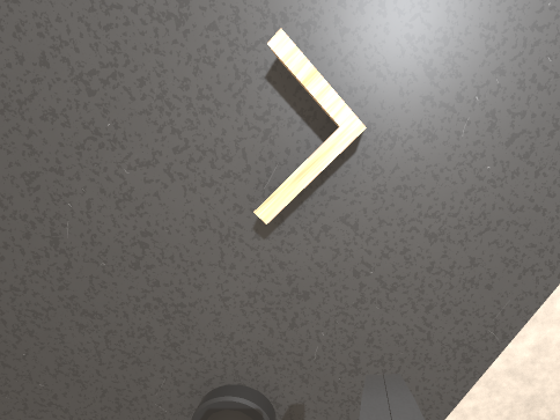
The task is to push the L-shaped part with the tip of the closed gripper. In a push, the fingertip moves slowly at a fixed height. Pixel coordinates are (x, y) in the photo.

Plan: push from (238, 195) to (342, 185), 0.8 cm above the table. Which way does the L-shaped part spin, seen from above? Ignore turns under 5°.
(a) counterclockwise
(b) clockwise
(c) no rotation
a
